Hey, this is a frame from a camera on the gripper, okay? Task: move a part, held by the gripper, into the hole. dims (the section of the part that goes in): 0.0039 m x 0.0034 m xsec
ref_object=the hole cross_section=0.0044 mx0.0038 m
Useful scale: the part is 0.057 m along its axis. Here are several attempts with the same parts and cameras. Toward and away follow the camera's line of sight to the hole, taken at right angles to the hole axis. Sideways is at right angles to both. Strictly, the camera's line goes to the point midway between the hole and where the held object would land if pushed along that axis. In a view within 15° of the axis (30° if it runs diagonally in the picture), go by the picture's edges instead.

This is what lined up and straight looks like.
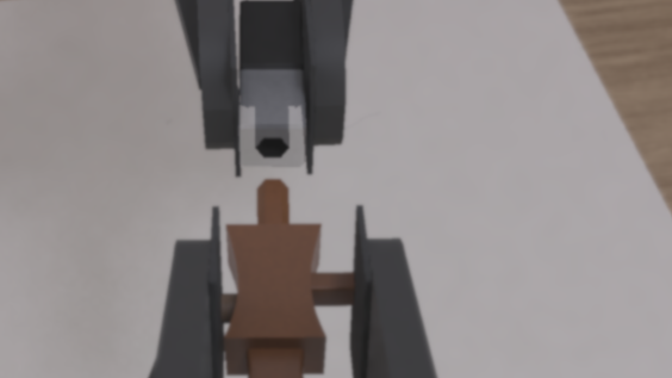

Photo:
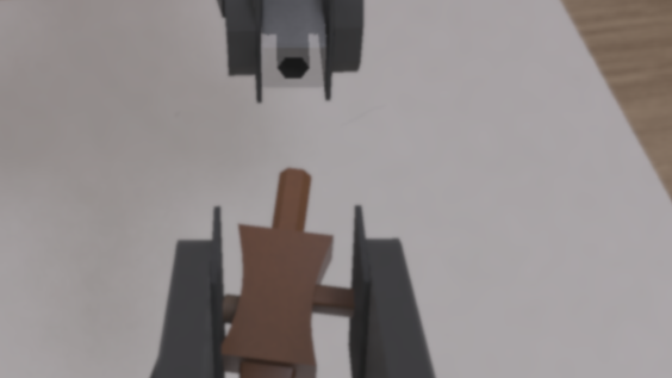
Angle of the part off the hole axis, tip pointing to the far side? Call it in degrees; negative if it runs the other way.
-17
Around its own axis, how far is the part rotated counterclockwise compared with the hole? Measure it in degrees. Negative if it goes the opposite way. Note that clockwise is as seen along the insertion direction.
0
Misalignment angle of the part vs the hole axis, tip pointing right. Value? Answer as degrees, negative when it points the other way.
9
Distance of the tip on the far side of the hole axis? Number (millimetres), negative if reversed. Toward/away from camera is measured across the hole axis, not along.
-1.8
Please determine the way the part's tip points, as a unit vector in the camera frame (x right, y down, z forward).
[0.13, -0.94, 0.31]

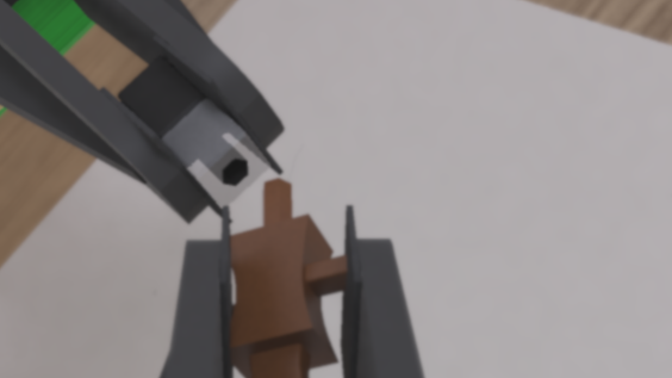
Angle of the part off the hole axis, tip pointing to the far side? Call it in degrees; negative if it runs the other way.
6
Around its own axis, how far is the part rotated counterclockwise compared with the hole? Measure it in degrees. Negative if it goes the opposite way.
-3
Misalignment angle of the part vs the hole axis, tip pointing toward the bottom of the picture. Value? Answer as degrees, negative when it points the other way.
-33
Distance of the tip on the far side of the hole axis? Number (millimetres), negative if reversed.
0.1
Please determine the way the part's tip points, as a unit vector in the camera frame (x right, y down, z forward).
[-0.02, -0.83, 0.56]

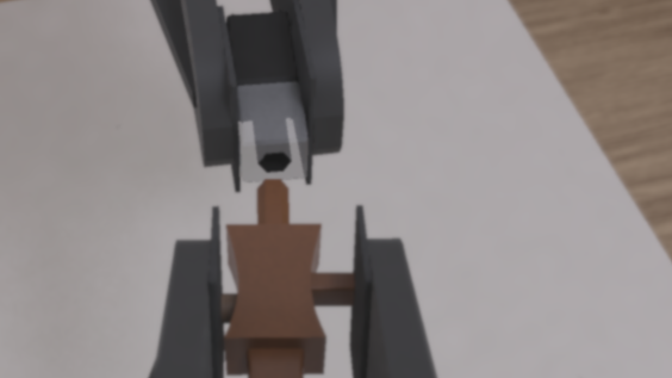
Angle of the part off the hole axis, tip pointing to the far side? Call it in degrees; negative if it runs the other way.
1
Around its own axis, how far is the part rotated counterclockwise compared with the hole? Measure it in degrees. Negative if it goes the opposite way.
0
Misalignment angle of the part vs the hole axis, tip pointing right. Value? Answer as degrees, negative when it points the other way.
5
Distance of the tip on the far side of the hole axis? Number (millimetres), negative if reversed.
-1.1
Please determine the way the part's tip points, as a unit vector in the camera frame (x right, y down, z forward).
[-0.02, -0.83, 0.56]

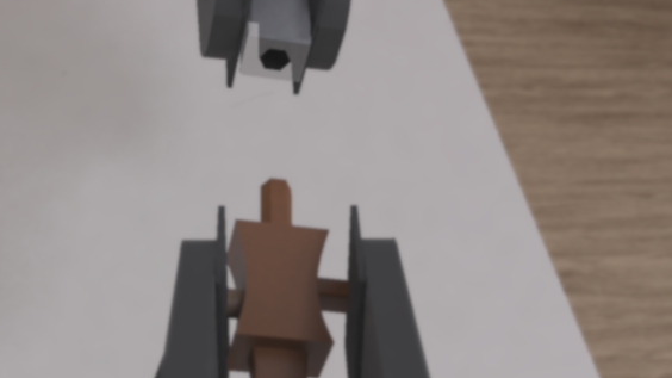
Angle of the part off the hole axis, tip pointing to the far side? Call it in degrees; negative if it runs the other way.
0
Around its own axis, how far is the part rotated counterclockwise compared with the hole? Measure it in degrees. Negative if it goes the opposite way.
0
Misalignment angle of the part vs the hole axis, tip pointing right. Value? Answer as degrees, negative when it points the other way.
0
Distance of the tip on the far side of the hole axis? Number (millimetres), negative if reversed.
0.0
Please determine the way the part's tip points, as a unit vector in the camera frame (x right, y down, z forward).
[-0.02, -0.83, 0.56]

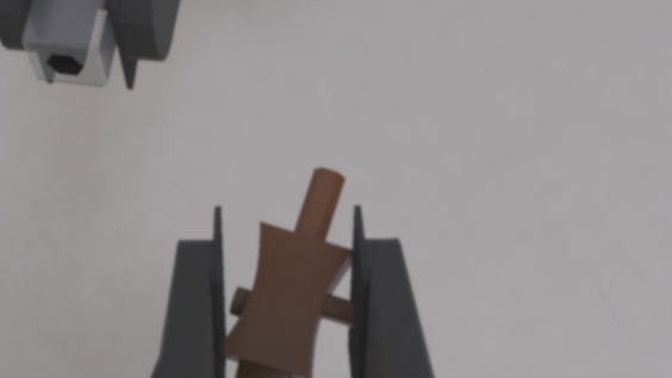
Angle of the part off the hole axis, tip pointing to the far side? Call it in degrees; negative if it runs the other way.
-16
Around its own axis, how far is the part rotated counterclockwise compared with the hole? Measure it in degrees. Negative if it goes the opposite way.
0
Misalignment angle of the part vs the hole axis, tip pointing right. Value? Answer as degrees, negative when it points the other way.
8
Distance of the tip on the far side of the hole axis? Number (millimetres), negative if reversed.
7.0
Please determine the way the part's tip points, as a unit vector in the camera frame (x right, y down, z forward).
[0.31, -0.94, 0.14]

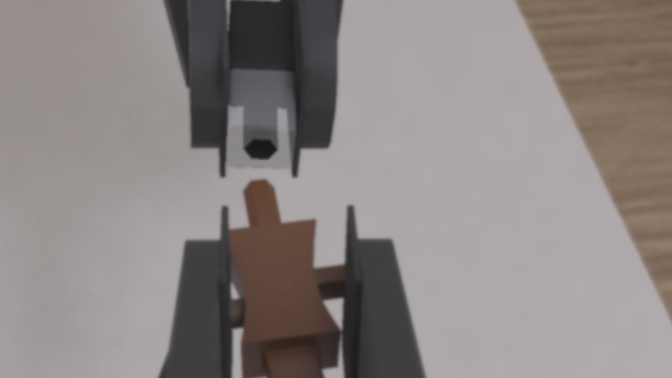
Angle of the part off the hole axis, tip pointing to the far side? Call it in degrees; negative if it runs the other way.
0
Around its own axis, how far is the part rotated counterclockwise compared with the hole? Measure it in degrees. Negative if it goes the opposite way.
3
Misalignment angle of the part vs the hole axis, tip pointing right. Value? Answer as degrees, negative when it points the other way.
-8
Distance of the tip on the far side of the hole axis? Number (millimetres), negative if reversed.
1.1
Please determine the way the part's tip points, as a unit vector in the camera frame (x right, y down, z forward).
[-0.17, -0.82, 0.55]

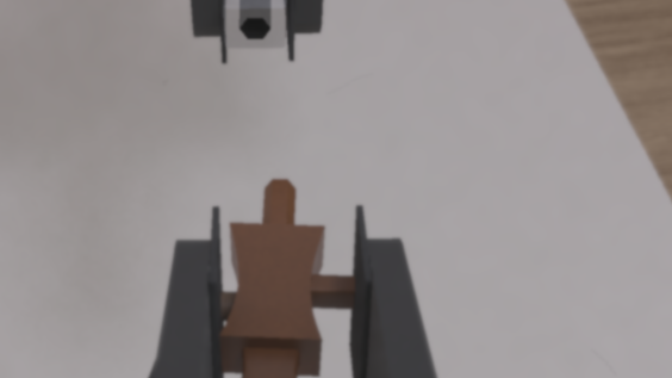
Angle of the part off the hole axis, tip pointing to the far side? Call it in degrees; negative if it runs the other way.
0
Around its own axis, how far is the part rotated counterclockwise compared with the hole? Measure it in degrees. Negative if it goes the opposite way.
0
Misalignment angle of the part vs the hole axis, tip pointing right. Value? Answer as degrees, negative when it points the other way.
3
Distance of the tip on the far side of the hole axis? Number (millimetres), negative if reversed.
1.0
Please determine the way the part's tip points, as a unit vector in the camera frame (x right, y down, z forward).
[0.04, -0.83, 0.56]
